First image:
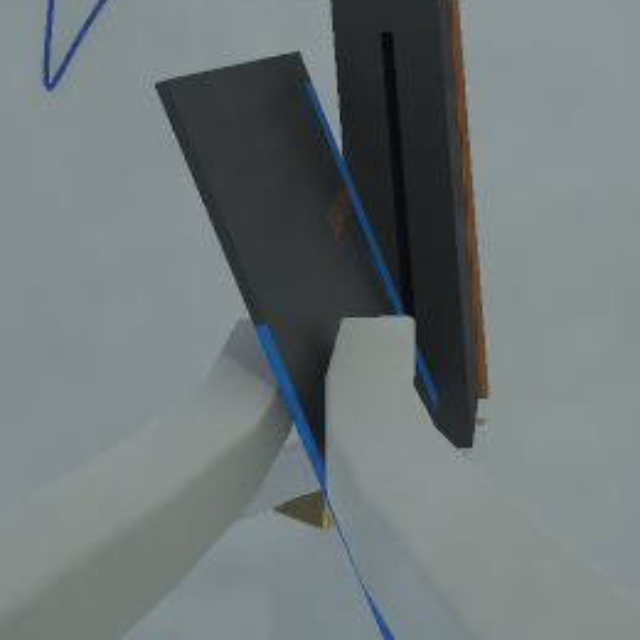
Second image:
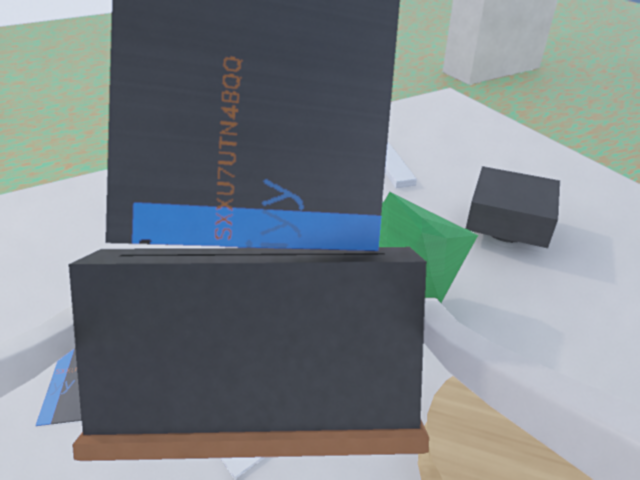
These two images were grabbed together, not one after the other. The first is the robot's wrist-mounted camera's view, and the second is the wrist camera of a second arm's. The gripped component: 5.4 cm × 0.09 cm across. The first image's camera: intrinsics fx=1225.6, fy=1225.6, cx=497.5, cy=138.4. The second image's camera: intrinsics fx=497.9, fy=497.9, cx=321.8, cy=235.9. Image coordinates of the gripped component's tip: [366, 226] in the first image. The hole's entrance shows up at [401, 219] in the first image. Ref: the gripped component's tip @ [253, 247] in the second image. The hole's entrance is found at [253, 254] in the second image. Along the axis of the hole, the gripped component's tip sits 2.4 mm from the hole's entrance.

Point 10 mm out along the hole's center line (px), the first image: [394, 225]
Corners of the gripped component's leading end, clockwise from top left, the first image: [297, 62], [303, 59], [433, 385], [427, 388]
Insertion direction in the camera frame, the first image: [0.01, -0.03, 1.00]
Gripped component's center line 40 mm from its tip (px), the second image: [266, 38]
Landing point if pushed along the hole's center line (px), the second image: [253, 259]
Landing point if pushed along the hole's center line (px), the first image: [368, 224]

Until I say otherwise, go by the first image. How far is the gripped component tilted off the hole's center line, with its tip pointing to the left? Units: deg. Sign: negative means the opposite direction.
+3

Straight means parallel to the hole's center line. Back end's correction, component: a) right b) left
b

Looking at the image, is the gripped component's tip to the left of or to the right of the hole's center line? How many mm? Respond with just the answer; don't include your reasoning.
Left, 4.9 mm

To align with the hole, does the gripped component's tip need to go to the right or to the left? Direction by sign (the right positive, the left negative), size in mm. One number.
+4.9

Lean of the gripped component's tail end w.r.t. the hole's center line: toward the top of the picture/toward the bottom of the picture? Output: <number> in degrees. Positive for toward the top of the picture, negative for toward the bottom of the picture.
-4

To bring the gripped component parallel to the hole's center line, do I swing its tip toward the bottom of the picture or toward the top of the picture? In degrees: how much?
Down, 4°

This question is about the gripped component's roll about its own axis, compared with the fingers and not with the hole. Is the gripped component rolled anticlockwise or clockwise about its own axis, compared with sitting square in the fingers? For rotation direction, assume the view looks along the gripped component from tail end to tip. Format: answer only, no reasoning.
Anticlockwise

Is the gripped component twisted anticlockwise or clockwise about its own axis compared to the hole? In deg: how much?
Anticlockwise, 17°

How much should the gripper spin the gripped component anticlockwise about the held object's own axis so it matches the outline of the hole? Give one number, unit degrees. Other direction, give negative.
-17

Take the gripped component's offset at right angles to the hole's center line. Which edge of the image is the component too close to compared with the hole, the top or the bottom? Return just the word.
bottom

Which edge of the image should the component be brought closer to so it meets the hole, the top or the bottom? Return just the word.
top
